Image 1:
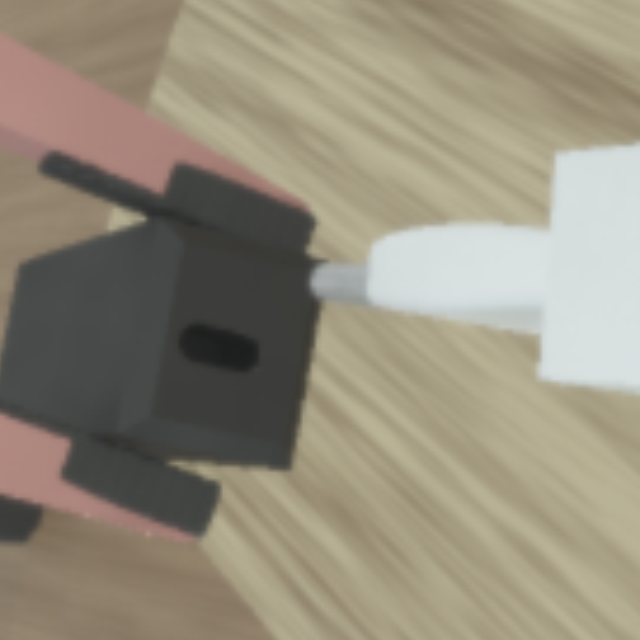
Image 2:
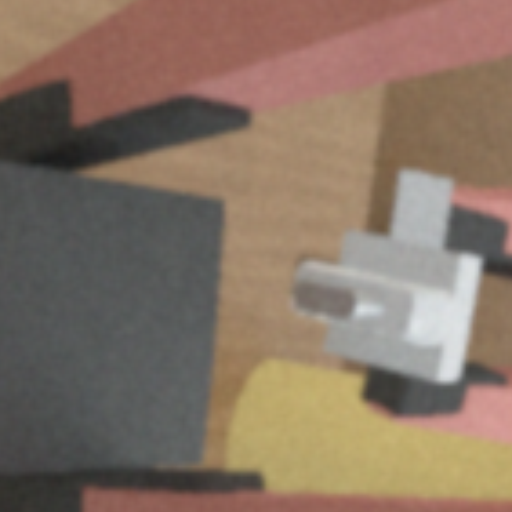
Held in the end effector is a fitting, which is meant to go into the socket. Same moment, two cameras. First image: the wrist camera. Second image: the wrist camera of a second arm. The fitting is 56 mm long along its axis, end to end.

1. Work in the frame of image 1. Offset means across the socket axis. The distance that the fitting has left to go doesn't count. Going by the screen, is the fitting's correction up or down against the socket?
The correction is down on the screen.
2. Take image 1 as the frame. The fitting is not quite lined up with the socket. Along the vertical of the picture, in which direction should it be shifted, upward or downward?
Downward
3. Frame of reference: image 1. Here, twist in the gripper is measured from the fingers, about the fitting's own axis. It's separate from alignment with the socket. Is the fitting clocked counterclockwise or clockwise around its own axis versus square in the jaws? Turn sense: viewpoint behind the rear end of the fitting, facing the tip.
Clockwise
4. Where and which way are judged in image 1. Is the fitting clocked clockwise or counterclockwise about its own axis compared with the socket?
Counterclockwise
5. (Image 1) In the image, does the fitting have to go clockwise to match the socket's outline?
Yes.
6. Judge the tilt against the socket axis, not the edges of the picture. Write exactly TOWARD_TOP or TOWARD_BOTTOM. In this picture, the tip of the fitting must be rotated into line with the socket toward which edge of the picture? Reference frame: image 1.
TOWARD_BOTTOM
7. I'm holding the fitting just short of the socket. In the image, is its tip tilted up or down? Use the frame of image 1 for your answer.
Up
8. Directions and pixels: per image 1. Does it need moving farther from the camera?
No.
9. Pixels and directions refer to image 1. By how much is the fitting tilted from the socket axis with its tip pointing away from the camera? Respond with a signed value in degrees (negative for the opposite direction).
-16
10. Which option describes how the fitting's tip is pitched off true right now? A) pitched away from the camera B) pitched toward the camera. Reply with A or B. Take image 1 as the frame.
B
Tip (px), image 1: [344, 285]
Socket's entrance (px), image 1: [220, 347]
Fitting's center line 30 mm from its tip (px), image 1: [611, 281]
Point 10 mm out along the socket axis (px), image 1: [258, 344]
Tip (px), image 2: [324, 299]
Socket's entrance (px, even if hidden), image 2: [161, 331]
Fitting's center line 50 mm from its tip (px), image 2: [423, 306]
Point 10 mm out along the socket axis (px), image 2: [225, 336]
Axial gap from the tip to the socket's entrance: 27.5 mm
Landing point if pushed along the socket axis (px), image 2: [165, 281]
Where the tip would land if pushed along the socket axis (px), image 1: [229, 304]
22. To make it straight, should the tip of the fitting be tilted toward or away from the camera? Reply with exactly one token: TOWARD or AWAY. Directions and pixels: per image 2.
AWAY
